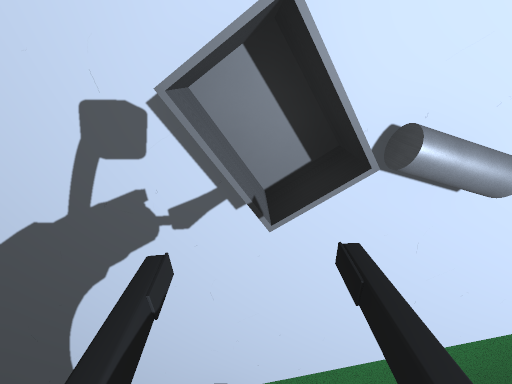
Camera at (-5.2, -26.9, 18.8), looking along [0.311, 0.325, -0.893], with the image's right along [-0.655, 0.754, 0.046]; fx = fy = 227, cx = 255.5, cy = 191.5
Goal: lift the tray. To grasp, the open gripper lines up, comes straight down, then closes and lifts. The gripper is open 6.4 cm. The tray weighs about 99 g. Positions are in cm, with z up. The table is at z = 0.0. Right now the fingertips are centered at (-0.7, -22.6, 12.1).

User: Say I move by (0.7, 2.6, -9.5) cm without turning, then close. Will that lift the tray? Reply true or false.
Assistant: false

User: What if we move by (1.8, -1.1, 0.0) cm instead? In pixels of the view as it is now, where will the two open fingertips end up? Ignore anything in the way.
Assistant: (122, 277) and (284, 267)

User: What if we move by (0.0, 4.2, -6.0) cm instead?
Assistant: (251, 228) and (344, 222)

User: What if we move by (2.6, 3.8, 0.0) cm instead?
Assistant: (211, 333) and (344, 323)

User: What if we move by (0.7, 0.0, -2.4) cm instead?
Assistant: (177, 236) and (308, 228)

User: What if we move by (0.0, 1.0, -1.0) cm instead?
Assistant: (197, 256) and (342, 247)

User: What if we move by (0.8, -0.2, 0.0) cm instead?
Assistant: (155, 273) and (317, 263)

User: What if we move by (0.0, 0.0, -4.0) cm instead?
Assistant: (192, 209) and (309, 202)

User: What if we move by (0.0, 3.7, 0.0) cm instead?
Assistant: (245, 302) and (389, 293)
